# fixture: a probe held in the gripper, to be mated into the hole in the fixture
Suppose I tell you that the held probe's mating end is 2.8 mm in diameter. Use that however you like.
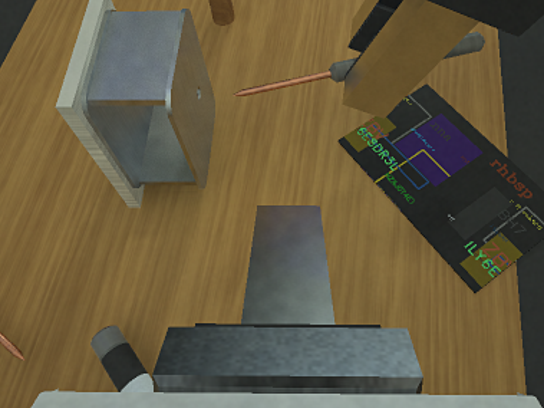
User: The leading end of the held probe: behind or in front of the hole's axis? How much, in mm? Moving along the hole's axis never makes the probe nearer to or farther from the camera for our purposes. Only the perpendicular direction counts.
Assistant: Can't tell exactly from this view: somewhere between 7.0 mm in front and 4.0 mm behind. I'd look again from closer, or from another side.
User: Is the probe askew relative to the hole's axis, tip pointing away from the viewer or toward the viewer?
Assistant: toward
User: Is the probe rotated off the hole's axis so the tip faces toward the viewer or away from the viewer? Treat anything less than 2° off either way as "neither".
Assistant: toward
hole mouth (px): (198, 92)
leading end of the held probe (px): (232, 95)
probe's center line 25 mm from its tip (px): (294, 81)
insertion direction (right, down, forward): [-1.00, 0.00, 0.06]
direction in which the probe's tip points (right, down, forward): [-0.97, 0.22, -0.08]
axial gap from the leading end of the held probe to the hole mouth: 13.7 mm
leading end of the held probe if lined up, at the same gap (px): (233, 92)
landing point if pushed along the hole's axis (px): (198, 95)
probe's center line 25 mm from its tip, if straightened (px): (296, 95)
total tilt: 15°
